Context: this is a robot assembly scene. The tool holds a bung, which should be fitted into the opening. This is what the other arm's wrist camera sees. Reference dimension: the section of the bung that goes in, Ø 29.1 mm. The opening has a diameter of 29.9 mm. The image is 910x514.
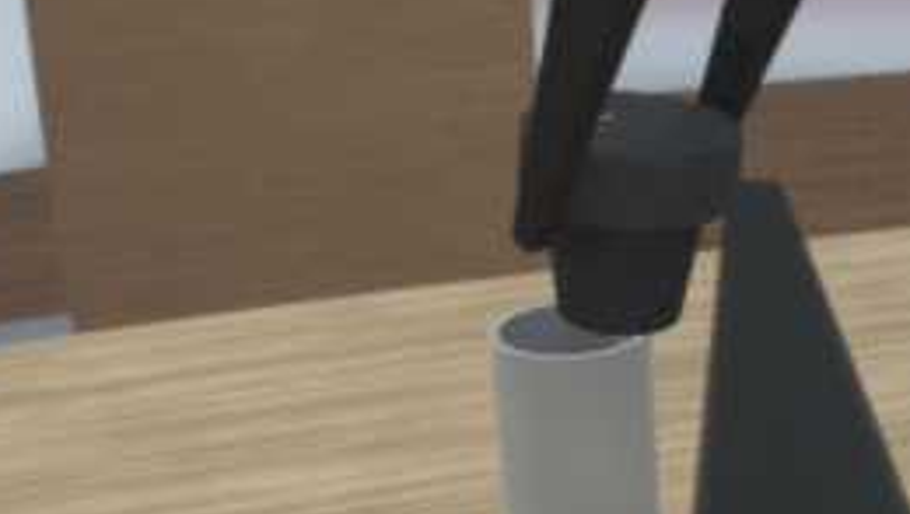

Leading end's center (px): (618, 309)
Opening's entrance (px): (570, 327)
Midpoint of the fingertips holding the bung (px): (615, 214)
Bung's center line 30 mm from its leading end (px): (629, 161)
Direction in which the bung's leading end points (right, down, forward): [-0.07, 0.89, 0.46]
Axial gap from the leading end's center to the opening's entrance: 11.2 mm
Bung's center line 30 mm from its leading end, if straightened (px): (610, 157)
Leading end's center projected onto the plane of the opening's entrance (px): (621, 363)
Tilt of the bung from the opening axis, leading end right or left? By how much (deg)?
Left, 6°
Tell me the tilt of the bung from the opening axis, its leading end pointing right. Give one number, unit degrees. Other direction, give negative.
-6
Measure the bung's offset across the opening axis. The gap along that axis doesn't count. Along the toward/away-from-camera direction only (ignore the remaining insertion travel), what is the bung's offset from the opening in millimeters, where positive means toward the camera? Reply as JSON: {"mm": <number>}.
{"mm": 21.2}
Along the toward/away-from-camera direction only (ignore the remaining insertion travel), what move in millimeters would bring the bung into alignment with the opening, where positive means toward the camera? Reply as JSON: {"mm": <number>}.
{"mm": -21.2}
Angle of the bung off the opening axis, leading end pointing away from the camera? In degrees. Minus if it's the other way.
5
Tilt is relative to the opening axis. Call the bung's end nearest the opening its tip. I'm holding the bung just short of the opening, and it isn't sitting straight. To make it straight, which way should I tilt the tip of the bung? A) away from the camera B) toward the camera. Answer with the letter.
B
